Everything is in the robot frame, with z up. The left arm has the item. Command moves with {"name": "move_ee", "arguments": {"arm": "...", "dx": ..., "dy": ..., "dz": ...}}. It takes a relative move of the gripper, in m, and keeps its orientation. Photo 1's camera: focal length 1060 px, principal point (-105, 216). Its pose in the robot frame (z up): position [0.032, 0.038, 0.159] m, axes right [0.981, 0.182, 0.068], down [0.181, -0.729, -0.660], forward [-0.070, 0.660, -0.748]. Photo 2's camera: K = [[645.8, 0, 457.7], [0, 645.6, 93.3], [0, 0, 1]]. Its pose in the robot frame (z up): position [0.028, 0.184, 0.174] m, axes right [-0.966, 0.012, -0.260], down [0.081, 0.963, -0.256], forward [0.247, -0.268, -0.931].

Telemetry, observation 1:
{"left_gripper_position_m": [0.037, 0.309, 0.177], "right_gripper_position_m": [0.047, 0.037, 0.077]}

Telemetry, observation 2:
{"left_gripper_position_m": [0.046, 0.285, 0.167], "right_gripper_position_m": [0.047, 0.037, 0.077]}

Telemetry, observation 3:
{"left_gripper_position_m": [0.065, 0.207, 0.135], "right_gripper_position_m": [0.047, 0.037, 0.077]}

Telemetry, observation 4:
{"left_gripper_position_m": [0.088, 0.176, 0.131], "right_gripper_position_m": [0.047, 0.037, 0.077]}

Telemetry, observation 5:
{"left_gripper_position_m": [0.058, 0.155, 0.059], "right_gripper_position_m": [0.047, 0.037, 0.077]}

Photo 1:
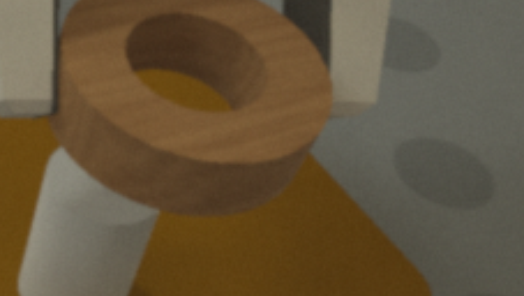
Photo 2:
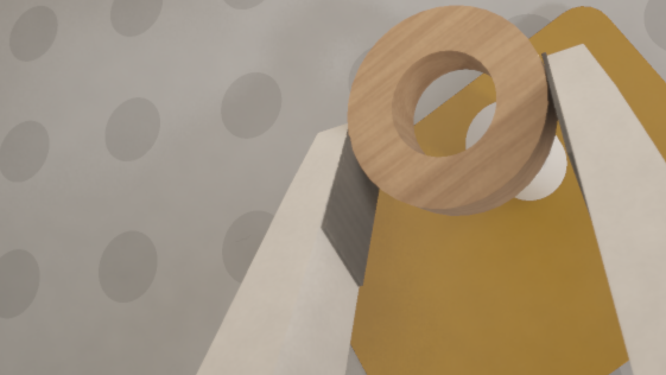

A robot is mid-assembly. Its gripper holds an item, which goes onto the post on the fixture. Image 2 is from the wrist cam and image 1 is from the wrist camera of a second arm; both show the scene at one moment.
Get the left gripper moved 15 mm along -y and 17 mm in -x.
{"name": "move_ee", "arguments": {"arm": "left", "dx": -0.017, "dy": -0.015, "dz": 0.000}}

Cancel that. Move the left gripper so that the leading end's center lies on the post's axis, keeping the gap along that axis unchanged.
{"name": "move_ee", "arguments": {"arm": "left", "dx": -0.006, "dy": 0.002, "dz": 0.000}}

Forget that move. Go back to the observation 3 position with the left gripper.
{"name": "move_ee", "arguments": {"arm": "left", "dx": 0.007, "dy": 0.052, "dz": 0.076}}
